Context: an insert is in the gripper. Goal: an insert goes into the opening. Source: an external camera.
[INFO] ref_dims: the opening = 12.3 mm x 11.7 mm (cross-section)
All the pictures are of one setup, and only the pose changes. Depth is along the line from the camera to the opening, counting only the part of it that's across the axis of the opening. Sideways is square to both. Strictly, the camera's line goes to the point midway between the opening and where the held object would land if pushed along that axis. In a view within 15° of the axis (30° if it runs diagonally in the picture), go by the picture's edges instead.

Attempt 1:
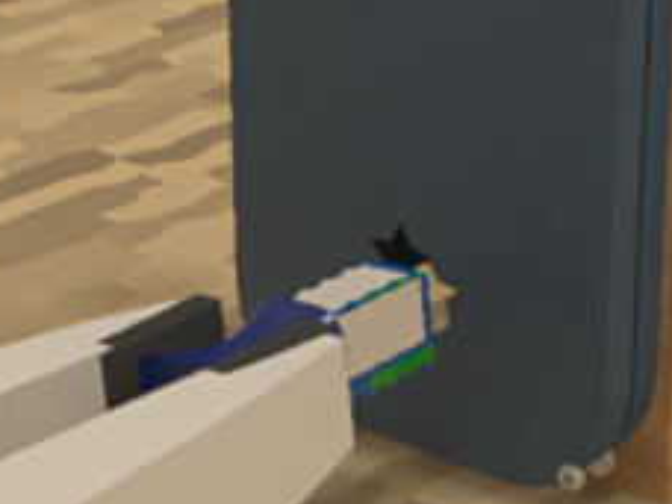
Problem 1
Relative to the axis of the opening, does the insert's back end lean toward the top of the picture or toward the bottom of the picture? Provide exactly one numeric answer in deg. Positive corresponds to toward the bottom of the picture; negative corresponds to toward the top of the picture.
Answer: -0.8

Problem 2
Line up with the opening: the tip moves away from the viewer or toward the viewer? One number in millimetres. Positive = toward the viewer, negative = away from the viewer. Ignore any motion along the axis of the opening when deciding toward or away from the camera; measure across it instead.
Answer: -8.0

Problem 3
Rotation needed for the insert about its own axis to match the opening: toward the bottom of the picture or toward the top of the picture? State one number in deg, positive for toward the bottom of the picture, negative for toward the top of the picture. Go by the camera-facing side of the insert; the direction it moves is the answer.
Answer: 5.9

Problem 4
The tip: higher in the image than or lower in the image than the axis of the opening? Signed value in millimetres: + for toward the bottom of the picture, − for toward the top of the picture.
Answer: 6.6
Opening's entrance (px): (400, 260)

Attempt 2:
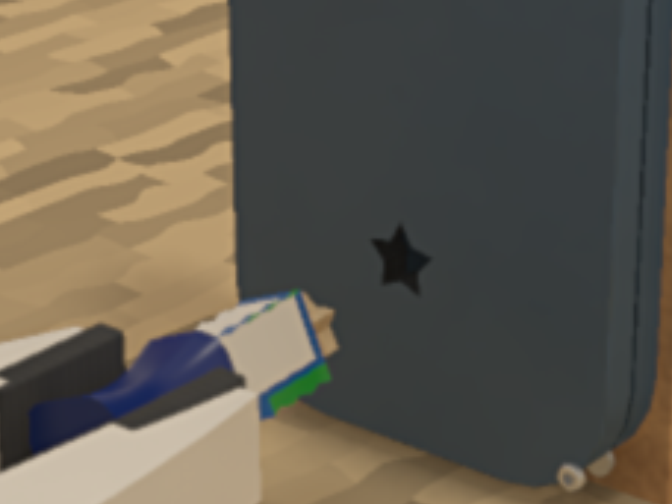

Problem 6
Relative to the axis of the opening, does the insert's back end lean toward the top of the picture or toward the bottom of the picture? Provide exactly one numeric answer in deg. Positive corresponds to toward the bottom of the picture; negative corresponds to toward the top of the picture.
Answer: 2.5

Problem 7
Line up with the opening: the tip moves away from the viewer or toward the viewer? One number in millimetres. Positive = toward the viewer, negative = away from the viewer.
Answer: -0.2

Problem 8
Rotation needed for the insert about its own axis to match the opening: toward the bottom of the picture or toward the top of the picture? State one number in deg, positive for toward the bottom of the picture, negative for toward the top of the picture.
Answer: 22.5

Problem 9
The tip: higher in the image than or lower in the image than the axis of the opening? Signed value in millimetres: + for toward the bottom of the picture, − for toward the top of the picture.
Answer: 2.4
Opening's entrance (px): (400, 260)

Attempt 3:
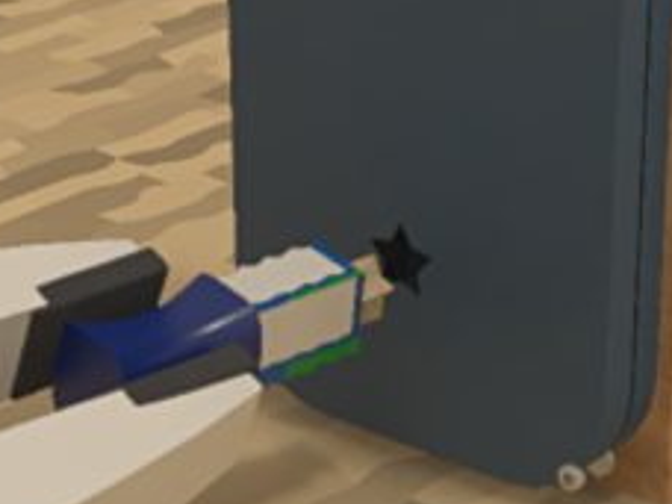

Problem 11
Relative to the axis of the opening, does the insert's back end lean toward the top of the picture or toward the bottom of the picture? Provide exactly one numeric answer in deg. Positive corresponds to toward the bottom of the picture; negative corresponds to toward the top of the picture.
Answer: -5.0

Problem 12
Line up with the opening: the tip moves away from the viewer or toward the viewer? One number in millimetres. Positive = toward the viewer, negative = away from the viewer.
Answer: 2.5

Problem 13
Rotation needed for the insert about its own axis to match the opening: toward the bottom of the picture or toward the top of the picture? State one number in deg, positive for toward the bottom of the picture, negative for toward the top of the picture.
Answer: -8.0

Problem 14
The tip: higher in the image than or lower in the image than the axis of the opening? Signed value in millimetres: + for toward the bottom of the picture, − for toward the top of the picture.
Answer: 1.1
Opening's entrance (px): (400, 260)

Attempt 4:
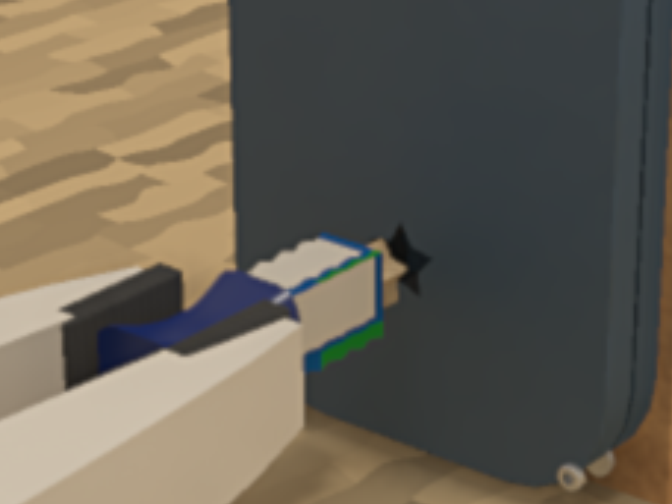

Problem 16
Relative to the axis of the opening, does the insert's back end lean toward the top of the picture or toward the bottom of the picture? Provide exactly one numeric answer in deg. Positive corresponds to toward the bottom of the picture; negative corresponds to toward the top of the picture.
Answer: 0.0

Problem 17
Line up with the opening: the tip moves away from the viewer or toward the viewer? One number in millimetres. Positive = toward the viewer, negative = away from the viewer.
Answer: 0.0

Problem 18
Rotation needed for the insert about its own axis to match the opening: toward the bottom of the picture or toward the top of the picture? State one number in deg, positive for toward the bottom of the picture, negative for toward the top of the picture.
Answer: 0.0

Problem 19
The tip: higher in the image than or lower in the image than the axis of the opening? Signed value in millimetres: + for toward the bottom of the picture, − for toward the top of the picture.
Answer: 0.0
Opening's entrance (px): (400, 260)

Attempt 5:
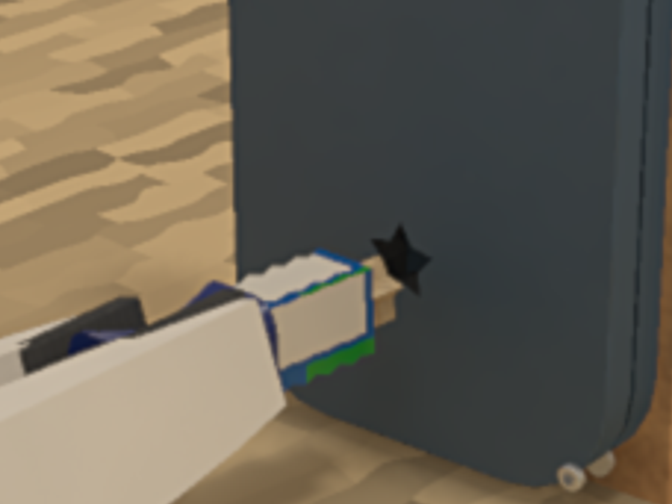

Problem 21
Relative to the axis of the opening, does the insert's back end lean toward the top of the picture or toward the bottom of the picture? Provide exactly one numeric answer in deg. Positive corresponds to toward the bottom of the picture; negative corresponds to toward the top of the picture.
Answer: -3.7

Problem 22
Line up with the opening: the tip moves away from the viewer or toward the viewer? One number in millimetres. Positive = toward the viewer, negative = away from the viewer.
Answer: 1.4

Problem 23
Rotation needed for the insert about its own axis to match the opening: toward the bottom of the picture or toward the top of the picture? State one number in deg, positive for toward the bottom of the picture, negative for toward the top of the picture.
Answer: 2.0

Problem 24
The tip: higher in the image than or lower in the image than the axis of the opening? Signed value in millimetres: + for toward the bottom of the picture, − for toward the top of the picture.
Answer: 2.2
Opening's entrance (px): (400, 260)

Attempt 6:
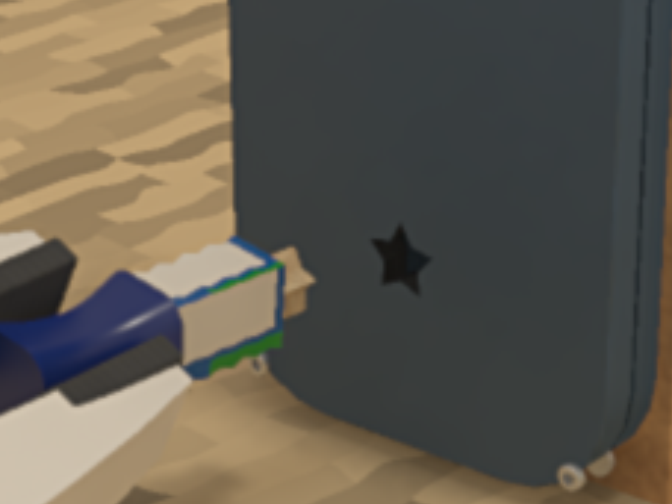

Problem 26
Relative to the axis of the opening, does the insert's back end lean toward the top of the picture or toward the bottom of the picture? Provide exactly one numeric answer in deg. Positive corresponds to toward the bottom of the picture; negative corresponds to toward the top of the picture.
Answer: -3.3

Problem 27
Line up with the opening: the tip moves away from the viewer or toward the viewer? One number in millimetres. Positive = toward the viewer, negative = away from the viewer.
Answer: 4.3

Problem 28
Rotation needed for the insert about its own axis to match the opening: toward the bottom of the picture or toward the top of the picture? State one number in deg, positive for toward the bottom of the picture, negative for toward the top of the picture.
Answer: -6.0

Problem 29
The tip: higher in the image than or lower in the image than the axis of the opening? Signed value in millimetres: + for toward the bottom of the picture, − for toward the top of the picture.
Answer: -5.0
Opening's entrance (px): (400, 260)

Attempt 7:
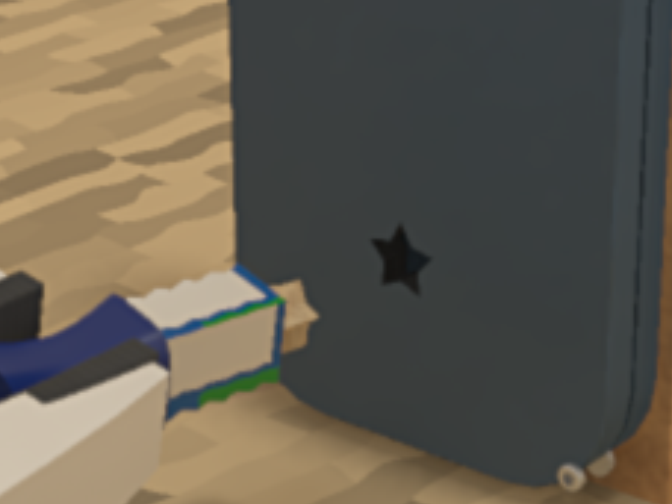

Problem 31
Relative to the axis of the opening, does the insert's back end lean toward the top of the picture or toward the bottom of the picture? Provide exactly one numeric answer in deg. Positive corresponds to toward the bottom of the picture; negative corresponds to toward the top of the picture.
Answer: -6.9

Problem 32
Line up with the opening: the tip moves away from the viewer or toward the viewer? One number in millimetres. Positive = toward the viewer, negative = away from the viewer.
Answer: -1.4

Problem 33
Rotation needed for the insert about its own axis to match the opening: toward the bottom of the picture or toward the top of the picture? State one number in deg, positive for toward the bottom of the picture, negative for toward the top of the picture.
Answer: -9.5

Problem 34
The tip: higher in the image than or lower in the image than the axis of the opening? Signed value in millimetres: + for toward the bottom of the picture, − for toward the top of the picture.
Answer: -0.4
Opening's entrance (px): (400, 260)

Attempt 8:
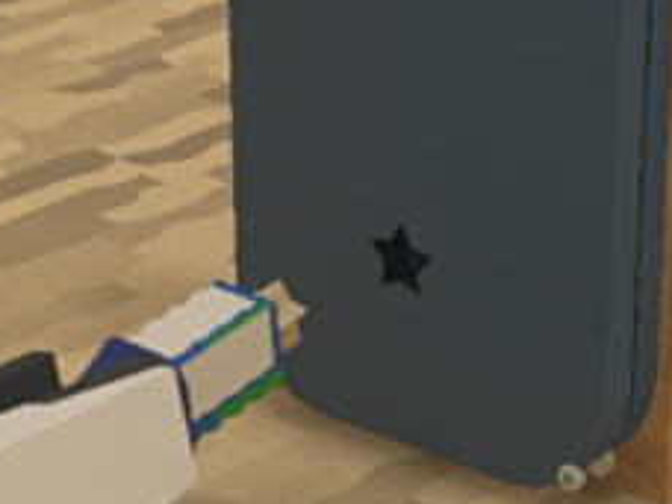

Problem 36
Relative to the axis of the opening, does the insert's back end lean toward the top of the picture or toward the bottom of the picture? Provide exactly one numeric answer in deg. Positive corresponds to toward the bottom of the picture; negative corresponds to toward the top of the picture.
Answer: 5.8

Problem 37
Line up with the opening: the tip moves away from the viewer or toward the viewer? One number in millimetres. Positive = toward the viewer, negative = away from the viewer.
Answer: 1.1

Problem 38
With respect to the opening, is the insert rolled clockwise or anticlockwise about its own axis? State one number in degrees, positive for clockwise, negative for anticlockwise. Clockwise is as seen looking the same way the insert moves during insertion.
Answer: 2.2

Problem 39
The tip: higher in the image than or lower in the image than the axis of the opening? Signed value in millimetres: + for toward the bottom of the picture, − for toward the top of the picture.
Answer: -1.4
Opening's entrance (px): (400, 260)
